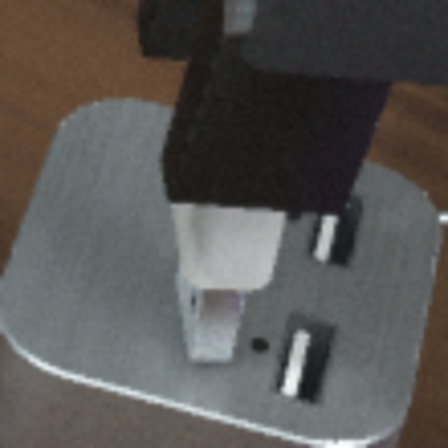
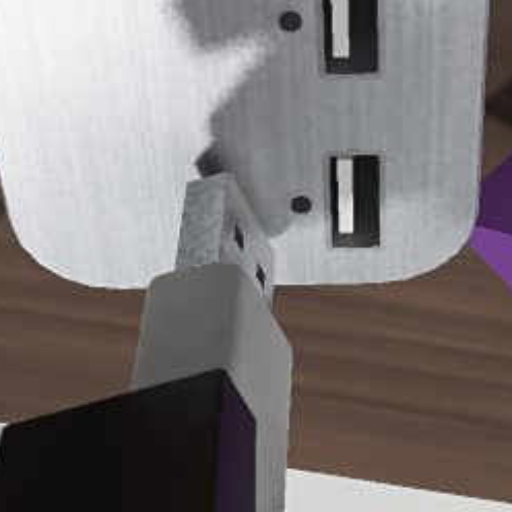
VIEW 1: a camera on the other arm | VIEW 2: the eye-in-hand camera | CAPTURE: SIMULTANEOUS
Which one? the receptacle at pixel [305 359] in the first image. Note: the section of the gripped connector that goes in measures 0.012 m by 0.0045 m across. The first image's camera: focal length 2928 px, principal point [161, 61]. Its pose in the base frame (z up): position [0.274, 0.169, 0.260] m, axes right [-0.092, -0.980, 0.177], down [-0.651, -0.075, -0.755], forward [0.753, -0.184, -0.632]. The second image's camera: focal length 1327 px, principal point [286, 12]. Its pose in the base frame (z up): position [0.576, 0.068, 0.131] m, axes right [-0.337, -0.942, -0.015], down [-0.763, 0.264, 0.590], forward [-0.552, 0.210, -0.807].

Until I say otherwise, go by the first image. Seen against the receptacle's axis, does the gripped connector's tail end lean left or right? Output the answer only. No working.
Left

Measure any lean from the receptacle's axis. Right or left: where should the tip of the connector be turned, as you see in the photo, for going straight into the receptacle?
left

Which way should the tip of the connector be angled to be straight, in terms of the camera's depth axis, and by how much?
Toward the camera, 2°

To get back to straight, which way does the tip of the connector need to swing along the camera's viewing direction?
Toward the camera

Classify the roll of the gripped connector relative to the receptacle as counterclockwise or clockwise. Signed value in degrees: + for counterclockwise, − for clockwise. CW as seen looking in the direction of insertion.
18

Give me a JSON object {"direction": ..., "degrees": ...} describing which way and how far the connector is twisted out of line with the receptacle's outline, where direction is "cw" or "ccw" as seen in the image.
{"direction": "ccw", "degrees": 18}
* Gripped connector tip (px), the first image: [202, 320]
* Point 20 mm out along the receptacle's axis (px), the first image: [345, 226]
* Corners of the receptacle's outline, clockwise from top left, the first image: [293, 315], [335, 327], [318, 404], [274, 392]
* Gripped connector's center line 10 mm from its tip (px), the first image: [216, 255]
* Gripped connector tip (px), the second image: [232, 217]
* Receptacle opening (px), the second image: [355, 202]
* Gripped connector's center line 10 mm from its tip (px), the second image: [223, 299]
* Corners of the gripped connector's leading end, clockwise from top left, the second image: [185, 180], [229, 169], [276, 252], [234, 262]
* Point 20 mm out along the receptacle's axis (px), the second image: [361, 370]
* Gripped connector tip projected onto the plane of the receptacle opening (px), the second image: [233, 205]
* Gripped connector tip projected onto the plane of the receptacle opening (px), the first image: [200, 330]
